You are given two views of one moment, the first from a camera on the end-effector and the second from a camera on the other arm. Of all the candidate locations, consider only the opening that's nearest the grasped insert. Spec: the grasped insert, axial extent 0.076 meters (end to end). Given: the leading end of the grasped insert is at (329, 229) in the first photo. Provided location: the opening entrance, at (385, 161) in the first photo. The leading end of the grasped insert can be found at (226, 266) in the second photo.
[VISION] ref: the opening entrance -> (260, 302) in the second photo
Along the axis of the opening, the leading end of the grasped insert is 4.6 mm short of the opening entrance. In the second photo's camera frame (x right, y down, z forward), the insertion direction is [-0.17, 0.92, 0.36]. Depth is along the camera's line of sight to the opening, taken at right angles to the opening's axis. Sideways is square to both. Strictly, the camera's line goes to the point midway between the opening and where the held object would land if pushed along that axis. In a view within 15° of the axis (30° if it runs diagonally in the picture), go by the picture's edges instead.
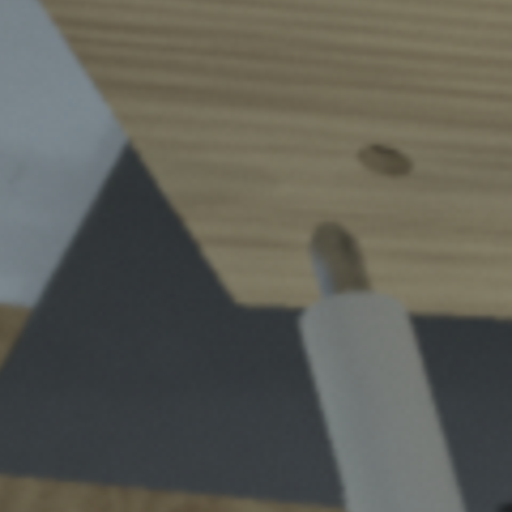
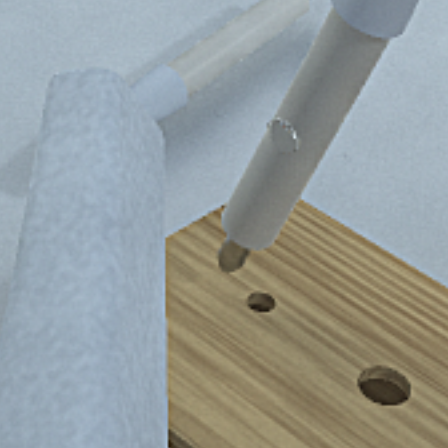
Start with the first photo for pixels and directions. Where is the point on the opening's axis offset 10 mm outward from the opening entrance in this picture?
(375, 274)
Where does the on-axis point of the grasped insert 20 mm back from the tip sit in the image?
(392, 454)
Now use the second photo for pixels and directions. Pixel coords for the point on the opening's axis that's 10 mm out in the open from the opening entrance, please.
(272, 240)
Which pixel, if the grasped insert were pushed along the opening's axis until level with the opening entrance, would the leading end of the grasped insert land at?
(221, 294)
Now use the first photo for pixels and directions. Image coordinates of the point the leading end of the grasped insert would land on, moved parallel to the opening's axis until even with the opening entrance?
(333, 178)
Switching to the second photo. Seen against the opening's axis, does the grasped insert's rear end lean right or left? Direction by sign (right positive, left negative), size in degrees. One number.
+14
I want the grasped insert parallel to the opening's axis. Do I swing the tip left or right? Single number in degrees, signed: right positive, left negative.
+14
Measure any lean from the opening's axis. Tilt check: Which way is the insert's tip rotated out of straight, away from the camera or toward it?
The tip is rotated 10° away from the camera.
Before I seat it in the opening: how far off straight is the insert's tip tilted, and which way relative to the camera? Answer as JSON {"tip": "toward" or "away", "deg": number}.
{"tip": "away", "deg": 10}
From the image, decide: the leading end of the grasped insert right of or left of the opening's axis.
left
